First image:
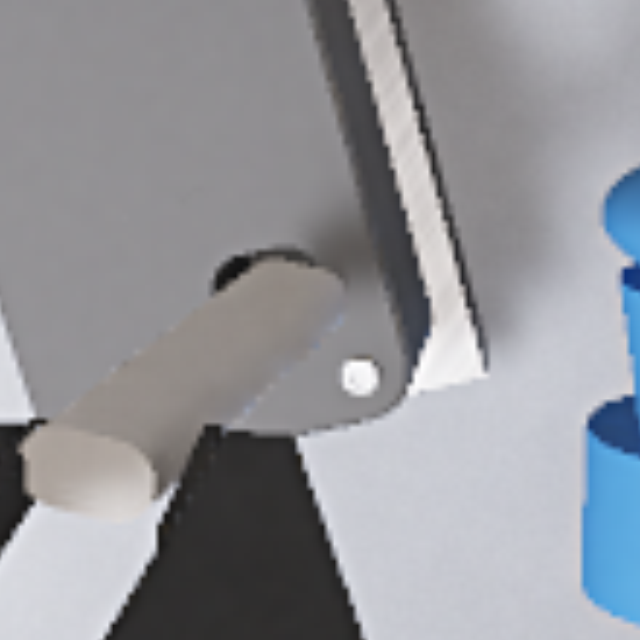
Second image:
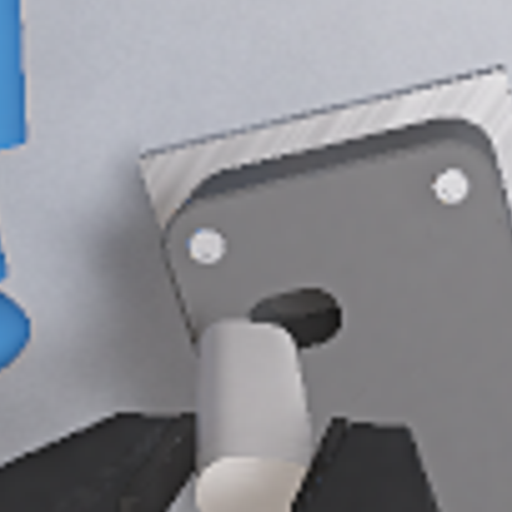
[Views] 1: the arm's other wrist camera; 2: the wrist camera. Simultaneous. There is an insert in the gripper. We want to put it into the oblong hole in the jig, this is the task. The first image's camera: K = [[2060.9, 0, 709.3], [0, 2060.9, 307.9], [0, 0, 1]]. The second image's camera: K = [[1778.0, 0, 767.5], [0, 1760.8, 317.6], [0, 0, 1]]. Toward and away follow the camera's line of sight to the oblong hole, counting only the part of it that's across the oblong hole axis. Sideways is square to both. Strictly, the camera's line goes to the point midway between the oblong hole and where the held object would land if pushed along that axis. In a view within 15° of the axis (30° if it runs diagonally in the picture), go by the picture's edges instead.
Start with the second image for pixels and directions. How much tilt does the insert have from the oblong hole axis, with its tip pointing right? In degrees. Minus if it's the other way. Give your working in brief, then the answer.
Tip at (247, 349)
50 mm back along its center line: (258, 485)
If it were straight, that would be at (177, 496)
The difference has a component of 70.5 px right
At about 11.58 px/mm, that's 70.5 / 11.58 = 6.1 mm
Its rear end leans asin(6.1 / 50) = 7° that way, so its tip points left
Final answer: -7
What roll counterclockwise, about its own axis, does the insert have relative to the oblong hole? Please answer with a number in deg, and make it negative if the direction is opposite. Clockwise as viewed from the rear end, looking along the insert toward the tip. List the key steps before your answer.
Across its tip, its midline runs from (199, 344) to (294, 355)
Matched to the oblong hole, that would run from (200, 363) to (292, 336)
So it's rolled about 24° clockwise
Final answer: -24
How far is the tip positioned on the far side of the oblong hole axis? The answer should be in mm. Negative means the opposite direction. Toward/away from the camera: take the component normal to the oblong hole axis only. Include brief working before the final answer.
The second image: tip at (247, 349), oblong hole at (294, 321)
The first image: tip at (296, 296), oblong hole at (266, 284)
Let g be the gap along the axis, d the offset away from the second image's camera, and s the offset to the right in the second image
s ≈ -3.6 mm
In the second image it looks 5.0 mm out along the axis: 0.26 g + 0.96 d + 0.03 s = 5.0
In the first image it looks -0.7 mm out along the axis: 0.3 g - 0.94 d + 0.18 s = -0.7
Solving: g = 8.9 mm, d = 2.9 mm
Final answer: 2.9
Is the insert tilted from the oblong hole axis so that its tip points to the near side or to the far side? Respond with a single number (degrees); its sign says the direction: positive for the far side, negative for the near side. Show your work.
Tip at (247, 349)
50 mm back along its center line: (258, 485)
If it were straight, that would be at (177, 496)
The difference has a component of 36.5 px to the near side
At about 10.64 px/mm, that's 36.5 / 10.64 = 3.4 mm
Its rear end leans asin(3.4 / 50) = 4° that way, so its tip points to the far side
Final answer: 4
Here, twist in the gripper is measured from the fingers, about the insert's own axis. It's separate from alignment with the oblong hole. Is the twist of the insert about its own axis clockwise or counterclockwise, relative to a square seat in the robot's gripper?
clockwise
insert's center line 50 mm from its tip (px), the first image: (100, 462)
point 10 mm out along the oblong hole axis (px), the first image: (249, 309)
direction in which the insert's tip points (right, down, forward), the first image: [0.11, -0.26, 0.96]
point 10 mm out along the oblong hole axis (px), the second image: (285, 342)
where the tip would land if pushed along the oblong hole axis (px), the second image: (256, 330)
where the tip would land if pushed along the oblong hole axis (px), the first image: (309, 274)
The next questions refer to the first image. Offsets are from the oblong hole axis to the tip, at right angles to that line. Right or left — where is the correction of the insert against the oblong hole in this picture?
Left
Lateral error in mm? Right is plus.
4.5 mm
